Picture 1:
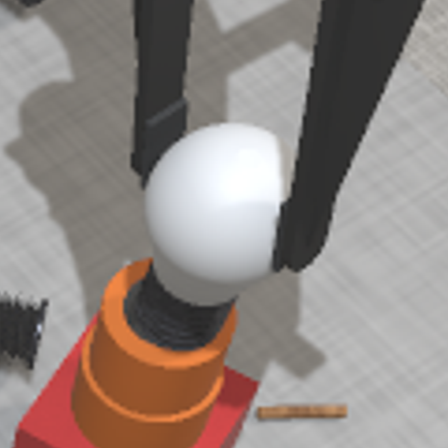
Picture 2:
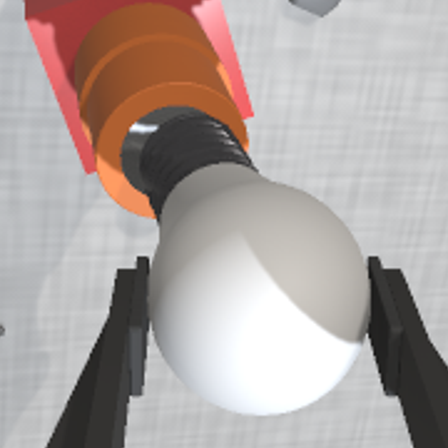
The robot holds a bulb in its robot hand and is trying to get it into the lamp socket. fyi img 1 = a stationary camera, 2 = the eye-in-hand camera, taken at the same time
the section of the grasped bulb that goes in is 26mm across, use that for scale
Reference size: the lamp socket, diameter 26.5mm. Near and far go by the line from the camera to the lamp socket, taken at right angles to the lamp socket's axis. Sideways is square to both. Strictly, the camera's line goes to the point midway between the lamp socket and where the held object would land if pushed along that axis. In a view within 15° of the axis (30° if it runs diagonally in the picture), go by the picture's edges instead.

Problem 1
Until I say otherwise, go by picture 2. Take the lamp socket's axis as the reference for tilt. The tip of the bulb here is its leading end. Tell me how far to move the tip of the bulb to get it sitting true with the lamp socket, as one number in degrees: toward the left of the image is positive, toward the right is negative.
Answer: -4°

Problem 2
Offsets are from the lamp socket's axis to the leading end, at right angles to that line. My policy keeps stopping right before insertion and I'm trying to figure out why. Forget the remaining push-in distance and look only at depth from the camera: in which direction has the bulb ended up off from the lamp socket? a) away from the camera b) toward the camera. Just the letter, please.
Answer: a

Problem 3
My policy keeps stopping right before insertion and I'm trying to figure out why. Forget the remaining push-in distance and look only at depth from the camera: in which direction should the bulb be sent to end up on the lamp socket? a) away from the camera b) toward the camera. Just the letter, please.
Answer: b

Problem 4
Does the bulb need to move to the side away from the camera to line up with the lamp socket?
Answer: No

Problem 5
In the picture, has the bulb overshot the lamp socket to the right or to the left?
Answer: It has overshot to the right.

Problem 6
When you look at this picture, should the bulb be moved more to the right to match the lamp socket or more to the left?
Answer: left

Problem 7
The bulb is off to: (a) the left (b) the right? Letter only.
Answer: b
